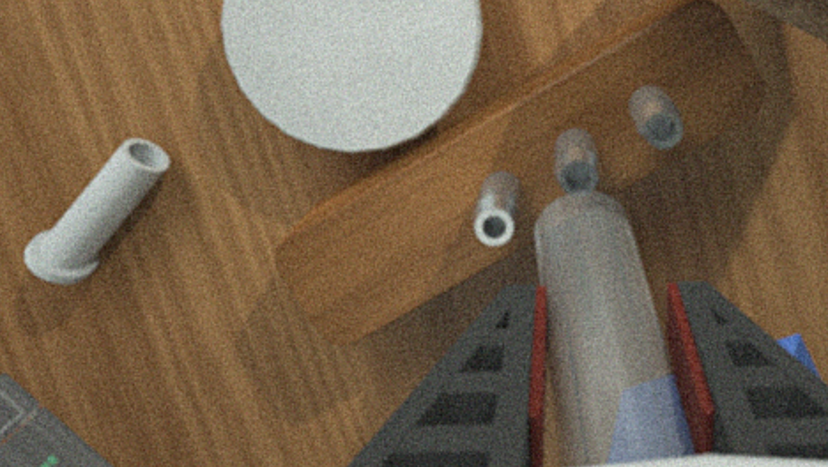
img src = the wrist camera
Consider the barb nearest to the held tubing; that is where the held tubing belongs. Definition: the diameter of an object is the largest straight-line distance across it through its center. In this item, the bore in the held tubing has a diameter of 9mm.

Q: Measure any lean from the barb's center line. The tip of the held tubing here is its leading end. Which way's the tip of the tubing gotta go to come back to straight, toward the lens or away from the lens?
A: Away

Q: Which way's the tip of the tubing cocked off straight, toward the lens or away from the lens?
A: Toward

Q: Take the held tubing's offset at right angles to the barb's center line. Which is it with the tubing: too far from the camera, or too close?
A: Too far from the camera, 2.8 mm.

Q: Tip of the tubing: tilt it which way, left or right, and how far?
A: 4° to the right

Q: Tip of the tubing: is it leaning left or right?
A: Left.
